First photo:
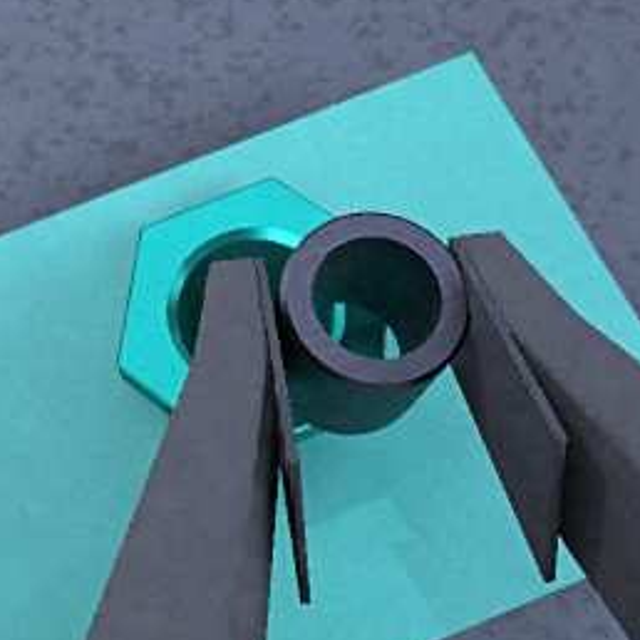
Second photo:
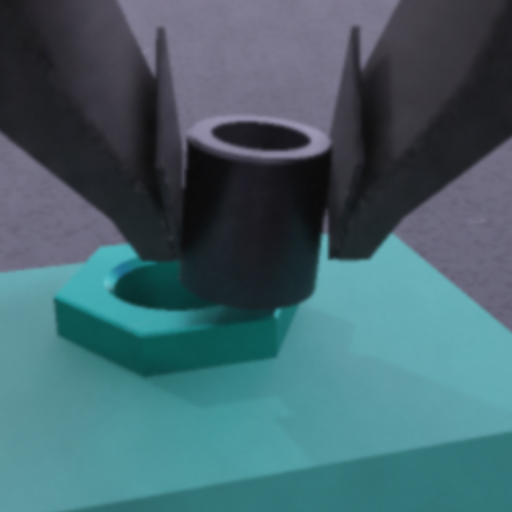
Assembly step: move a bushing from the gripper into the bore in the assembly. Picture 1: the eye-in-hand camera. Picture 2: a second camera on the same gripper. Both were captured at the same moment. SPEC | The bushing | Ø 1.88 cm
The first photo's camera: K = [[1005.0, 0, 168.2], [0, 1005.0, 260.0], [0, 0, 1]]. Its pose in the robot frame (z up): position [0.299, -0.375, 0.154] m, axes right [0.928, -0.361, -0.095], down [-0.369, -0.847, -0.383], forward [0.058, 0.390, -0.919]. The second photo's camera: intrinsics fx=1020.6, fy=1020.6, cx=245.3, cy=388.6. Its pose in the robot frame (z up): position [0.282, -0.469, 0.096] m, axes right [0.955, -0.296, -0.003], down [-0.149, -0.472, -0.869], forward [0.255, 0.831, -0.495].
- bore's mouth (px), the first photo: (255, 308)
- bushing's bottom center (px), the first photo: (344, 355)
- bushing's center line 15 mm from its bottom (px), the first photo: (367, 313)
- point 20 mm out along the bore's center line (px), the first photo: (252, 243)
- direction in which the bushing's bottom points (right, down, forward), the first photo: [0.01, 0.38, 0.93]
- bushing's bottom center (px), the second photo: (247, 279)
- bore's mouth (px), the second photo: (180, 278)
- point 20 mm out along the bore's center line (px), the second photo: (175, 142)
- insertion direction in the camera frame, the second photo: [0.00, 0.87, 0.49]
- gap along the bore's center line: 3.4 mm
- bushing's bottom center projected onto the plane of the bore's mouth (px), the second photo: (247, 302)
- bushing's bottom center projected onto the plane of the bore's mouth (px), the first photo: (342, 363)
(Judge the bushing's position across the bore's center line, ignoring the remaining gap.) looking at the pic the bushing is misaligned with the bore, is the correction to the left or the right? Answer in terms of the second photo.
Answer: to the left
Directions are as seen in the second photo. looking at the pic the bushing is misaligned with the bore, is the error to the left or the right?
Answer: to the right
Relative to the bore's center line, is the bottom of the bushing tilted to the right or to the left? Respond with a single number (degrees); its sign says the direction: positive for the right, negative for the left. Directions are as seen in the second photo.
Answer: -5
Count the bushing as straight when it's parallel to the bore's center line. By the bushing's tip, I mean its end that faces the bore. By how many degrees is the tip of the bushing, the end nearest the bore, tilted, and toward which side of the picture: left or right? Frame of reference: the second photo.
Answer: 5° to the left
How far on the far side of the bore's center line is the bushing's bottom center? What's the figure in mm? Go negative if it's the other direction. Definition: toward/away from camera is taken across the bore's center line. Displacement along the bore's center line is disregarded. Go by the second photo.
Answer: -8.5
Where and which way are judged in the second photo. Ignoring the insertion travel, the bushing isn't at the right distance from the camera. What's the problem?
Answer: It's too close to the camera.
